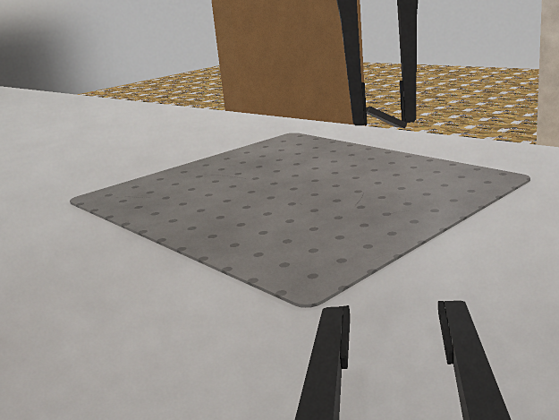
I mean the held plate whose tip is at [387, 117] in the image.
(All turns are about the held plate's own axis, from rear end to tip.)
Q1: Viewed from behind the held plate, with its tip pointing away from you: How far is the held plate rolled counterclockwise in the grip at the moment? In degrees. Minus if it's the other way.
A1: 28

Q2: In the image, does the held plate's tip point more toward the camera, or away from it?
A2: Toward
